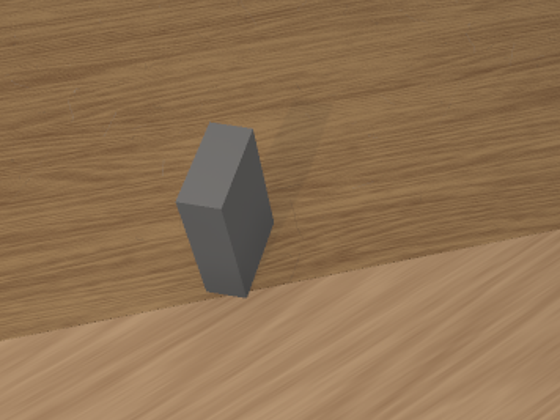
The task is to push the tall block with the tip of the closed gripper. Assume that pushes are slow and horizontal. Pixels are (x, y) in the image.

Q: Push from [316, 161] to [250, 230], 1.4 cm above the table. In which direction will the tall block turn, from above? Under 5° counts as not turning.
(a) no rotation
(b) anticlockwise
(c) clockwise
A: a
